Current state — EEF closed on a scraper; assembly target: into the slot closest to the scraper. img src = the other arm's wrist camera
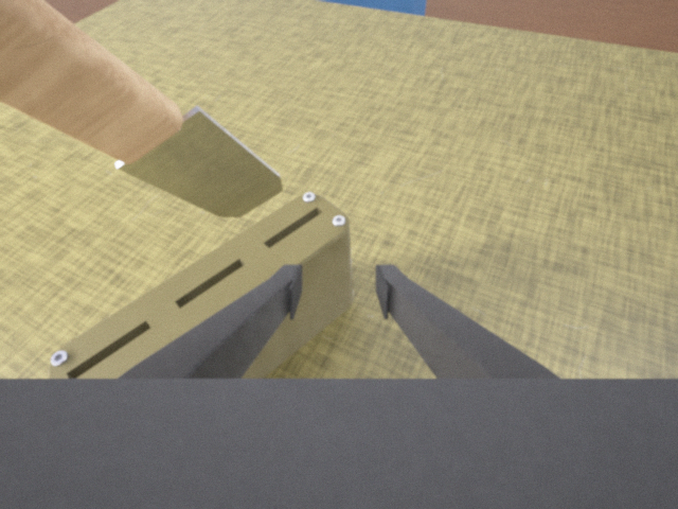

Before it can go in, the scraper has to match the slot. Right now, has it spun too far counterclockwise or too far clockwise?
clockwise
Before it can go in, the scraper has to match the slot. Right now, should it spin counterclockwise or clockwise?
counterclockwise
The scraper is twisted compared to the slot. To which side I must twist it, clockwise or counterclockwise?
Counterclockwise
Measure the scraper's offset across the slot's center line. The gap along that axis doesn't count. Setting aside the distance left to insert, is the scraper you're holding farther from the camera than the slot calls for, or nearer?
Nearer
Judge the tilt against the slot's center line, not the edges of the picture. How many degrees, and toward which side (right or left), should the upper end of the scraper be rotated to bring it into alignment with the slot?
22° to the right
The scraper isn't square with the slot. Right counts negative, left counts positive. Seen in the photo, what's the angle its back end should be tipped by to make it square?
-22°
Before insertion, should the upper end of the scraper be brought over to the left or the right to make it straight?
right
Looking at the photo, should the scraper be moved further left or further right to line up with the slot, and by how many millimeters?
Further right, 9 mm
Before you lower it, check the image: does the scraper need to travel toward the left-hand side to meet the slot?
No
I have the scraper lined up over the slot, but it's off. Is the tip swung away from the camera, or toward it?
Away from the camera.
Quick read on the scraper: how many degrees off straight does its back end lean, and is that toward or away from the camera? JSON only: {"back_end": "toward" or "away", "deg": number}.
{"back_end": "toward", "deg": 21}
